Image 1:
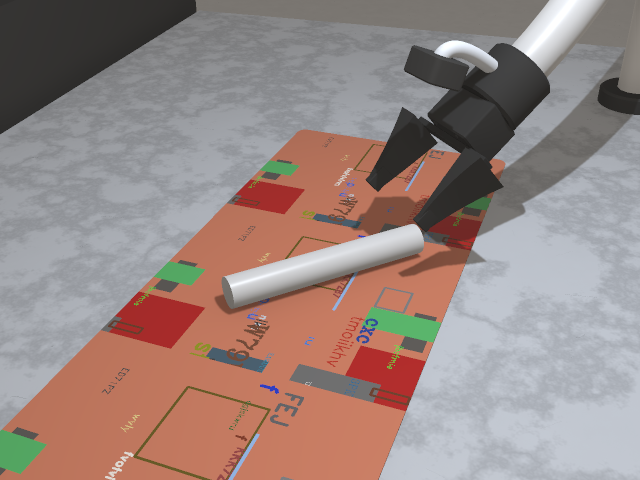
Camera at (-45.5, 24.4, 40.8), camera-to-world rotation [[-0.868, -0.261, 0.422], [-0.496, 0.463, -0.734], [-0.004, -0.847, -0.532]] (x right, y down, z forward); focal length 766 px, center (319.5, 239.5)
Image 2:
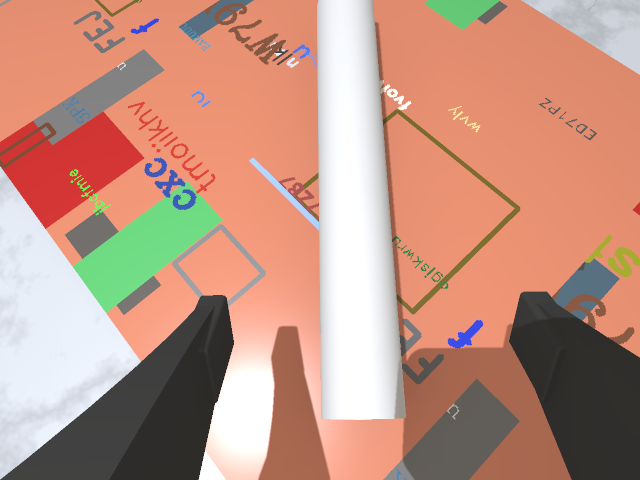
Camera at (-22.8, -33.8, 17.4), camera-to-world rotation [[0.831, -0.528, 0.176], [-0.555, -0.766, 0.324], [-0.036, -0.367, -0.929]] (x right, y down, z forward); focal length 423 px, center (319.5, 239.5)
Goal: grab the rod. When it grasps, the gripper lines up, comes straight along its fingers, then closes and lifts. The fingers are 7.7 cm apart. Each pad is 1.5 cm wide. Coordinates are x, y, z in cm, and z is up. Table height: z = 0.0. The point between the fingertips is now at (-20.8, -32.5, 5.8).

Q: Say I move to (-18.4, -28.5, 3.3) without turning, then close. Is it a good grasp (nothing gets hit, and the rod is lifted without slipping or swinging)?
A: No.
